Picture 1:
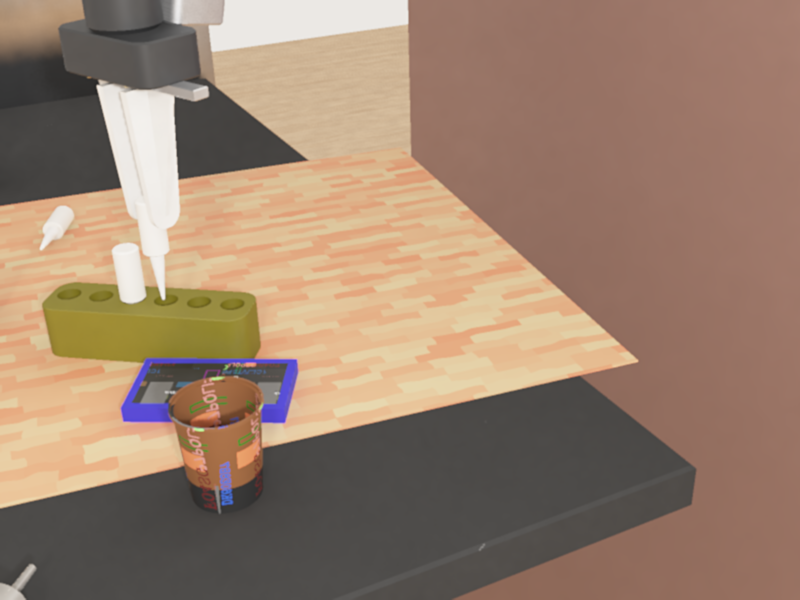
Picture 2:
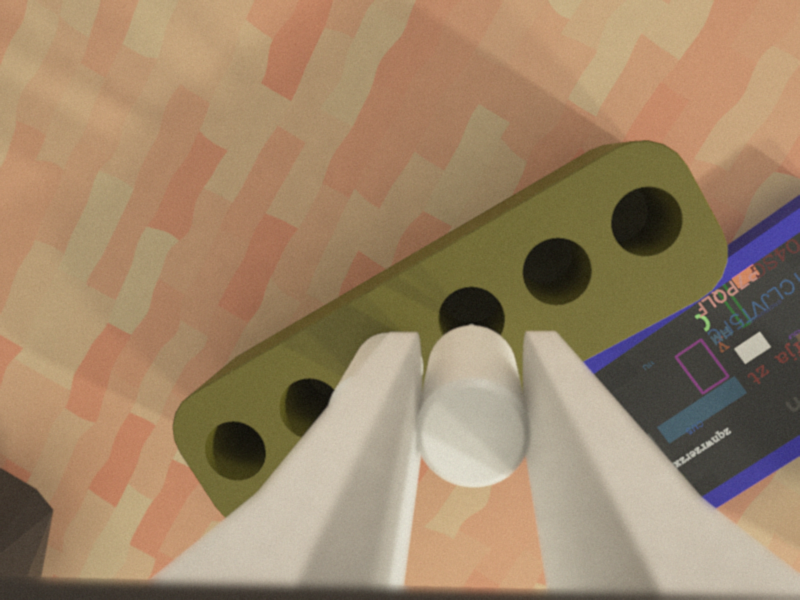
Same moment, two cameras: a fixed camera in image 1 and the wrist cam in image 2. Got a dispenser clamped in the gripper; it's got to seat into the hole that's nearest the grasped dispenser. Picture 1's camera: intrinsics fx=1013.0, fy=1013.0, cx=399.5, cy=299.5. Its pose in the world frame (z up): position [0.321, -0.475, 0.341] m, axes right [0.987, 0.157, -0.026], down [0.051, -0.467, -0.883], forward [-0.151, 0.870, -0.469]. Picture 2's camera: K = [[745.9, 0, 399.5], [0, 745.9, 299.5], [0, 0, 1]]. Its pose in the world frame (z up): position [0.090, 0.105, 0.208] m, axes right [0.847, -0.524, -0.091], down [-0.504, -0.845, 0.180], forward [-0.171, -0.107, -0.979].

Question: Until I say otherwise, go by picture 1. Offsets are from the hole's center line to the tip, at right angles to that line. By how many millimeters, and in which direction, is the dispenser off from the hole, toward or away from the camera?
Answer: 1 mm toward the camera

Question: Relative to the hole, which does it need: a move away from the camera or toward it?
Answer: away
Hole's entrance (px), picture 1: [166, 300]
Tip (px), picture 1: [163, 298]
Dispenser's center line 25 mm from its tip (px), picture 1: [158, 264]
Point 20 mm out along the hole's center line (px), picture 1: [161, 272]
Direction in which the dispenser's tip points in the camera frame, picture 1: [0.03, 0.88, 0.47]
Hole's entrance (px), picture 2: [471, 319]
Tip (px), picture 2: [471, 328]
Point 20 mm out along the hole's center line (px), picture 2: [471, 339]
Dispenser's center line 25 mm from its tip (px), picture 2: [471, 355]
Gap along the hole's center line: 2 mm
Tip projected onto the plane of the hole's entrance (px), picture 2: [471, 326]
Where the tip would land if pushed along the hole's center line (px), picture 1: [163, 301]

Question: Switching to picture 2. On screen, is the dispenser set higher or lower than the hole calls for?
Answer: lower
